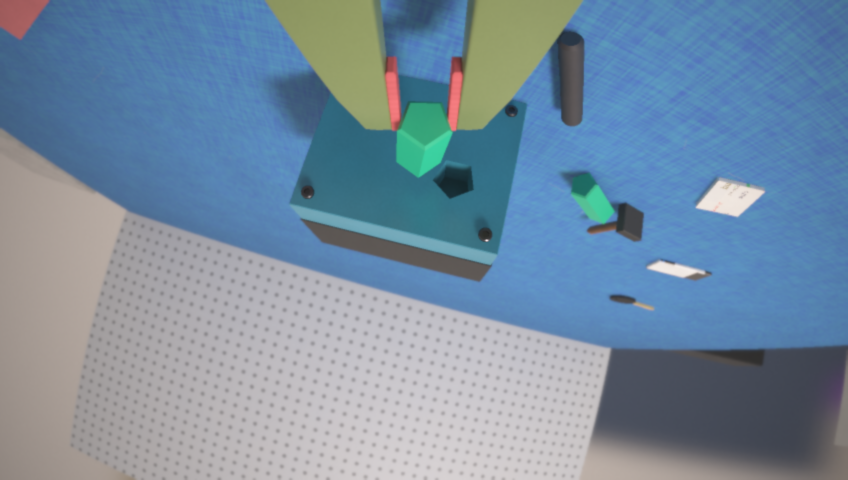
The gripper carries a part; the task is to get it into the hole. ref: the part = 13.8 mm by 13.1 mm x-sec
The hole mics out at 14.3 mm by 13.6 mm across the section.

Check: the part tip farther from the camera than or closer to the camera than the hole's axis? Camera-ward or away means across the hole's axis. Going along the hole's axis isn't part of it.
farther
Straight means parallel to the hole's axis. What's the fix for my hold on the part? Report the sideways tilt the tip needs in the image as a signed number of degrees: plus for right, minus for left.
5°
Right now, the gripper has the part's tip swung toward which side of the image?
Left
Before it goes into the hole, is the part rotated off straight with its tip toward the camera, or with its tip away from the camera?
It's rotated with its tip away from the camera.
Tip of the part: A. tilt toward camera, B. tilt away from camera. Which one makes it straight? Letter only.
A
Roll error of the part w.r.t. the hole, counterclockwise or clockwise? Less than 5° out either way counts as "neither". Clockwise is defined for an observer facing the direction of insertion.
counterclockwise
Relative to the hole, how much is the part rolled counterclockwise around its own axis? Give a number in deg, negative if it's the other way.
14
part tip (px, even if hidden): (418, 156)
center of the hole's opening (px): (454, 178)
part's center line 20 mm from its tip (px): (422, 136)
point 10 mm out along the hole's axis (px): (456, 167)
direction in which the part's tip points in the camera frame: [-0.06, 0.08, 0.99]
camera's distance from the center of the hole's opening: 15.0 cm
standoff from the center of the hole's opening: 11.3 mm
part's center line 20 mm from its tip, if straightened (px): (417, 125)
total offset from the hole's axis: 12.5 mm
